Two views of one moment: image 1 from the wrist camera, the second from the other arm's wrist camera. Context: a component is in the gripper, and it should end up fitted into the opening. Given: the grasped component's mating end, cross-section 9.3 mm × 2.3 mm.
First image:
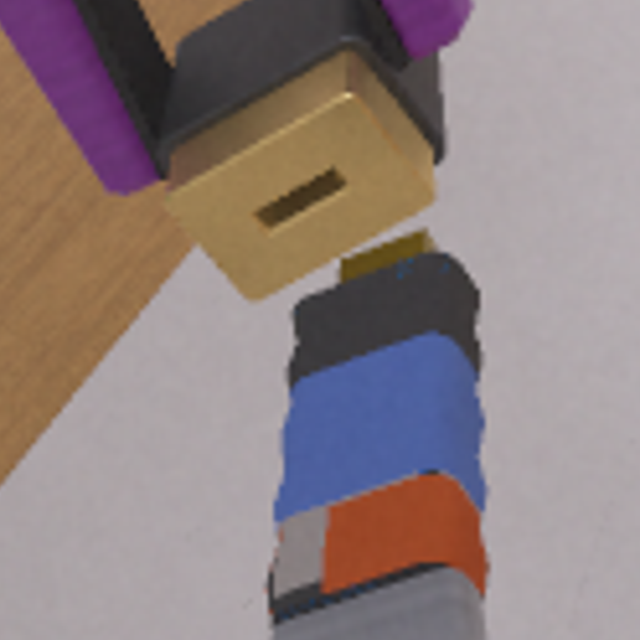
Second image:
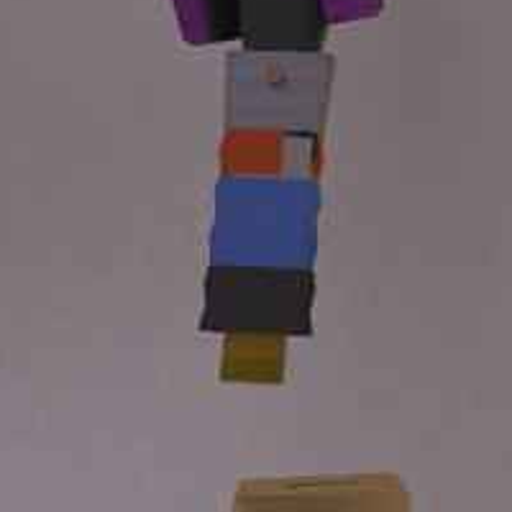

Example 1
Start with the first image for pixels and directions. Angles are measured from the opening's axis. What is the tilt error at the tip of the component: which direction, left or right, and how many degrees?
Right, 2°
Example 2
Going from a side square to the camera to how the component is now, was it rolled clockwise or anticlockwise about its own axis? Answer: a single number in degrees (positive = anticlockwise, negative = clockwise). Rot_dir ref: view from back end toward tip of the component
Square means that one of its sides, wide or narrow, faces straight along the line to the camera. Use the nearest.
28
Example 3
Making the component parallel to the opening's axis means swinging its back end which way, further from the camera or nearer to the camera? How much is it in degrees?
5° nearer
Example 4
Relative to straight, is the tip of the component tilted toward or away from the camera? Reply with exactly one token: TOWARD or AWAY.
TOWARD
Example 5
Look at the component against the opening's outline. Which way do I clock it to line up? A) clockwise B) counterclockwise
B
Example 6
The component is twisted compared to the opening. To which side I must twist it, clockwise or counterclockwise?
Counterclockwise
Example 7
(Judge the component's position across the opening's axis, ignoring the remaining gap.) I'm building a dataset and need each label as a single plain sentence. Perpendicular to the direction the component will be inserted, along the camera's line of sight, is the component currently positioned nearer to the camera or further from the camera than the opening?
It is positioned nearer to the camera.
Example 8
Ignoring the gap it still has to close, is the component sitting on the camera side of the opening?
Yes
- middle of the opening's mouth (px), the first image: [300, 202]
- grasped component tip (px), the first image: [388, 250]
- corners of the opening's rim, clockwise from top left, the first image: [254, 216], [332, 171], [346, 189], [269, 233]
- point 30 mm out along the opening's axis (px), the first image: [289, 424]
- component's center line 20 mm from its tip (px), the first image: [382, 424]
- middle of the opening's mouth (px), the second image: [320, 484]
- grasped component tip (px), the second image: [251, 383]
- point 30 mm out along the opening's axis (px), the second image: [317, 265]
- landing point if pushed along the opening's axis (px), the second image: [250, 486]
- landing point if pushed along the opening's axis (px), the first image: [386, 162]
